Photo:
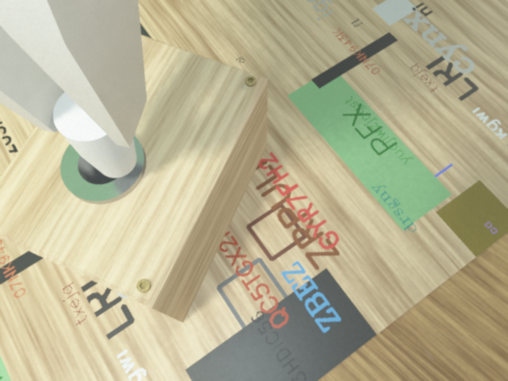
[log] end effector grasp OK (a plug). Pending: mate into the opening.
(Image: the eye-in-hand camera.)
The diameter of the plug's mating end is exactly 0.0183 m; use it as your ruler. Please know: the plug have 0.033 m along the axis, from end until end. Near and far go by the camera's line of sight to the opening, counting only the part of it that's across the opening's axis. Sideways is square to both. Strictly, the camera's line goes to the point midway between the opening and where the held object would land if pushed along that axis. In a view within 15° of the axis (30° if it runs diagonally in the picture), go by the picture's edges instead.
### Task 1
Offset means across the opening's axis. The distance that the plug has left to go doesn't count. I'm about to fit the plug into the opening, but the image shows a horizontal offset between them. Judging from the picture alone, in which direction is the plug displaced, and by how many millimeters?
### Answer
Right, 5 mm.
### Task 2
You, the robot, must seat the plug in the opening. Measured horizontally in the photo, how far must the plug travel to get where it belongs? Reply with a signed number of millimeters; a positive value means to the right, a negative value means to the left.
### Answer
-5 mm
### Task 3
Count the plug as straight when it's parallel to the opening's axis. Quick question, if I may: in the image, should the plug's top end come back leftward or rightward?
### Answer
It should come back 2° leftward.
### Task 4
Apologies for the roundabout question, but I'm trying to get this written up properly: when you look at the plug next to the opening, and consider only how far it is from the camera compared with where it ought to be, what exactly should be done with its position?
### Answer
Move it farther from the camera
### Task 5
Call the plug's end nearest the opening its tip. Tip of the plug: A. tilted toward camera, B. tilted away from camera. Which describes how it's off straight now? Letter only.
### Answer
B
